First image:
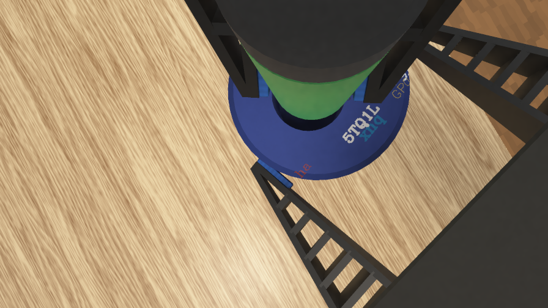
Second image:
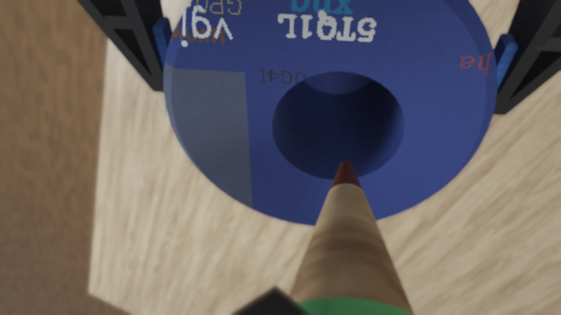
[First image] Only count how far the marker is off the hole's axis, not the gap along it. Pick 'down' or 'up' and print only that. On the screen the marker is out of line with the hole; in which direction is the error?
down
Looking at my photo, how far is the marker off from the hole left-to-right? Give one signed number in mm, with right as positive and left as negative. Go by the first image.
+0.6 mm
